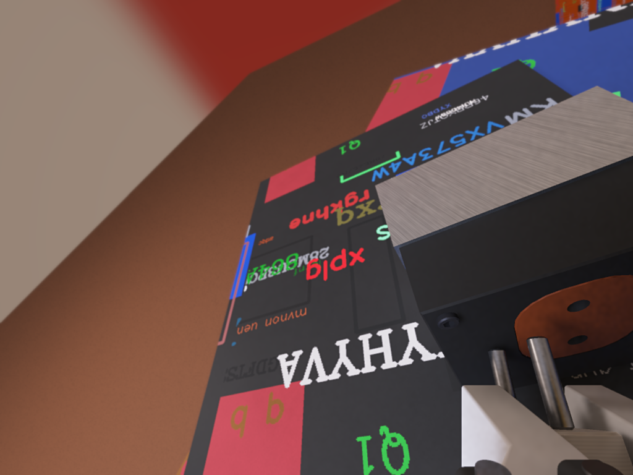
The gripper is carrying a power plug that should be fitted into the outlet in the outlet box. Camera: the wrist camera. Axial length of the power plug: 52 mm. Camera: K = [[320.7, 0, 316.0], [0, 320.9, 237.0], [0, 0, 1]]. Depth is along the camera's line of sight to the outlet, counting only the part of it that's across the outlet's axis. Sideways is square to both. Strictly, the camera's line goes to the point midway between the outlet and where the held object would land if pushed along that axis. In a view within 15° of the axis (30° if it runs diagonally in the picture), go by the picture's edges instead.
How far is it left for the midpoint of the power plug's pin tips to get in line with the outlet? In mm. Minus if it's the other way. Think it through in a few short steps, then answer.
Tip at [514, 344], outlet at [577, 324]
Gap along the axis ≈ 4.1 mm
Pushed straight in, it lands at [506, 330]
Its miss has a component of 65.2 px left
Scale that way ≈ 4.14 px/mm
Offset = 65.2 / 4.14 = 15.7 mm
Answer: -15.7
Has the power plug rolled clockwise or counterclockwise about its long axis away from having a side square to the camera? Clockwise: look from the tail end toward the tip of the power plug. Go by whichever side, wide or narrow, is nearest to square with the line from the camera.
clockwise
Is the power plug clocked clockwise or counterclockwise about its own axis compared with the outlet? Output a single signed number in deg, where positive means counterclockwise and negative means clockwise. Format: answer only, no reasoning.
-28
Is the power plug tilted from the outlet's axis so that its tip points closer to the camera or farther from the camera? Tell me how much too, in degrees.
15° closer
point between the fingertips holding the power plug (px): [532, 431]
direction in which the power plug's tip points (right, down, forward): [0.01, -0.89, 0.46]
